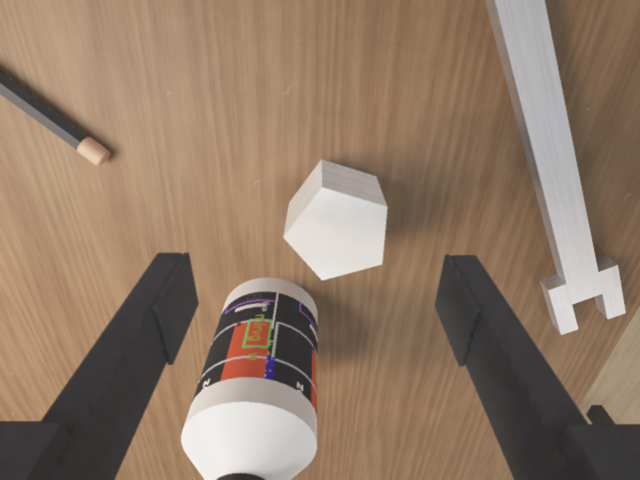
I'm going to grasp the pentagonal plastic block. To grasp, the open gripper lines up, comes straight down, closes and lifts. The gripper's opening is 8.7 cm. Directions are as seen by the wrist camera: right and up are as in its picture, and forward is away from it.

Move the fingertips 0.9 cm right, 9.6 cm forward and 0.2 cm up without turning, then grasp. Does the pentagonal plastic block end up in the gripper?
No
